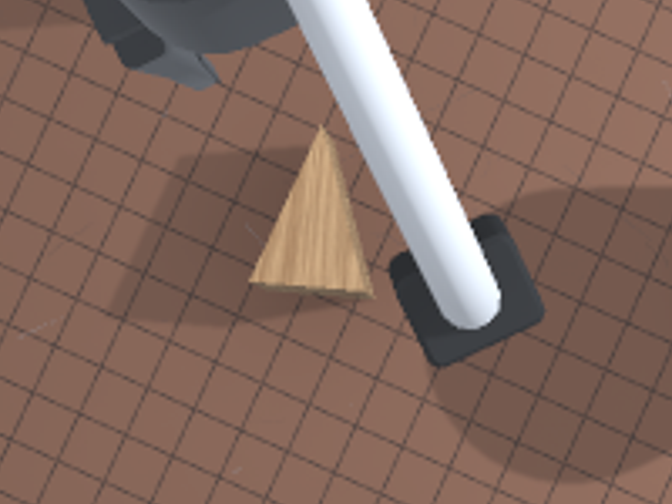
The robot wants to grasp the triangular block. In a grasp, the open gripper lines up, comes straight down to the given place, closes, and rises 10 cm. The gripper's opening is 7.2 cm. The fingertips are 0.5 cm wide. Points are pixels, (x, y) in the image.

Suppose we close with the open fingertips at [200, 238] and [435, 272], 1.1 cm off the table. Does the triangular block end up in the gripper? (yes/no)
yes
